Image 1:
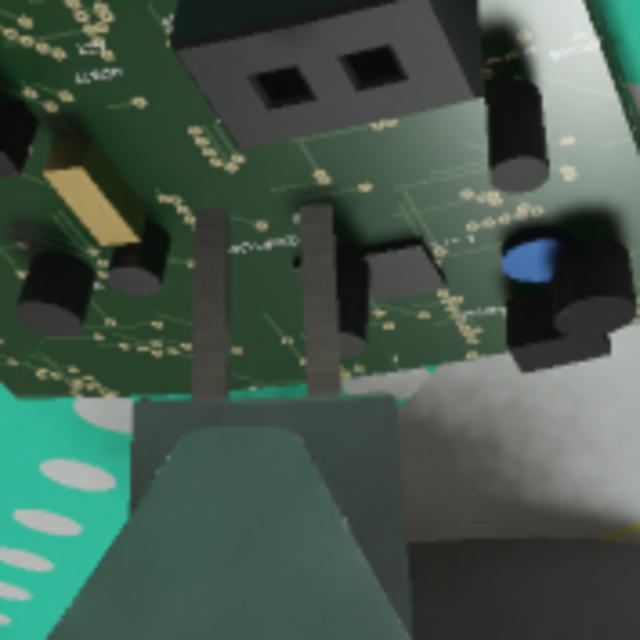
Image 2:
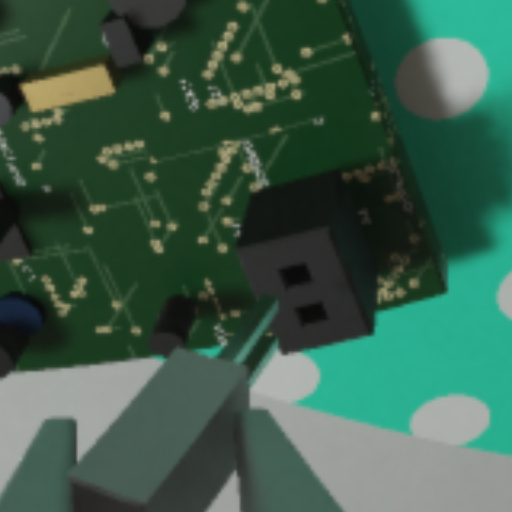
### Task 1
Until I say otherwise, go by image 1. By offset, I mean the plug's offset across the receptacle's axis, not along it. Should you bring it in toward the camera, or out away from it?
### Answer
In toward the camera

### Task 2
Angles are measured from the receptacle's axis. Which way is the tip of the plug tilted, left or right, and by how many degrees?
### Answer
Left, 8 degrees

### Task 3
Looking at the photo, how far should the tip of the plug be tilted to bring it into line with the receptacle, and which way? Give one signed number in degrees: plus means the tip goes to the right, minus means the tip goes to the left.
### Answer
8°

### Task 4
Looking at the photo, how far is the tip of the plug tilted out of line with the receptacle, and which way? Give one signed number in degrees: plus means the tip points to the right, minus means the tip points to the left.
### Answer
-8°

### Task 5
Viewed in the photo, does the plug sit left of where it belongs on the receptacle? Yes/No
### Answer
Yes

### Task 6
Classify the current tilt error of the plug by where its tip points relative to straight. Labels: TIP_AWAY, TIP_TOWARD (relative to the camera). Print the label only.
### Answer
TIP_TOWARD

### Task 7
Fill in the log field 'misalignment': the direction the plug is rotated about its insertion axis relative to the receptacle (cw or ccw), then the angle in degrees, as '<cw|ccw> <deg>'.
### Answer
cw 19

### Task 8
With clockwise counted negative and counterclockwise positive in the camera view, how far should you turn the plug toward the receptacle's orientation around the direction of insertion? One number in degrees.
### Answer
+19°

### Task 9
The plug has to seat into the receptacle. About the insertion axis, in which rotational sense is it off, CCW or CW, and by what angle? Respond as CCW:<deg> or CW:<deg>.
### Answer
CW:19
